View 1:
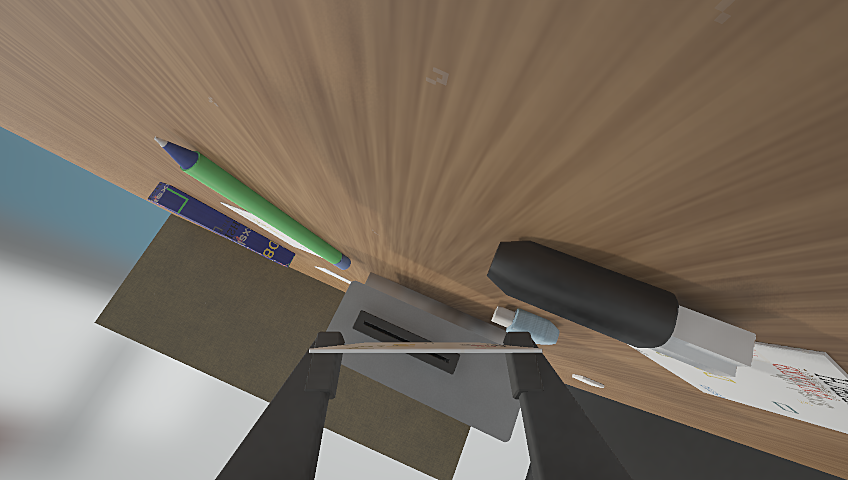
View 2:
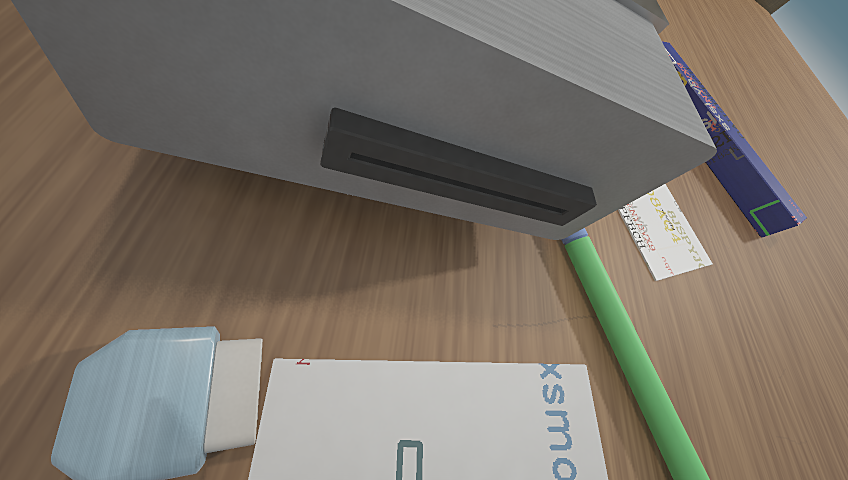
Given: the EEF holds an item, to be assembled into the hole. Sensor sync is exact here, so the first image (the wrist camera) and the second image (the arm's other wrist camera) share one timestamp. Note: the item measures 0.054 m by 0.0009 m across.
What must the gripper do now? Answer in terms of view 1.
Twist the item 23.5 deg clockwise, as seen from its tail end. Move the item 10 mm left and 1 mm toward the top of the picture. Then guide it straight in.
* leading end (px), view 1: [422, 343]
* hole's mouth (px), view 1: [405, 341]
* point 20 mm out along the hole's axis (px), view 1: [403, 341]
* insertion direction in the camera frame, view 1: [0.00, 0.29, 0.96]
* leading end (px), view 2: [429, 361]
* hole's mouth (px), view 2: [471, 188]
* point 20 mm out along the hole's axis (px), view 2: [478, 271]
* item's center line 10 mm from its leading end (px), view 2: [428, 427]
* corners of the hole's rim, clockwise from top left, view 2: [354, 154], [565, 210], [560, 214], [352, 159]
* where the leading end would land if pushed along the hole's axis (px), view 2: [427, 186]
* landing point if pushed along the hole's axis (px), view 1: [422, 342]
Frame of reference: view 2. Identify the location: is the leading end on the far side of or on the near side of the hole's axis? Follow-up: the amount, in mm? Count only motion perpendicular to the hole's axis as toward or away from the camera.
2 mm to the near side
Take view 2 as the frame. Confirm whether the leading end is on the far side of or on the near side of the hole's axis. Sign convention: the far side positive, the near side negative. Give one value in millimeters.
-2
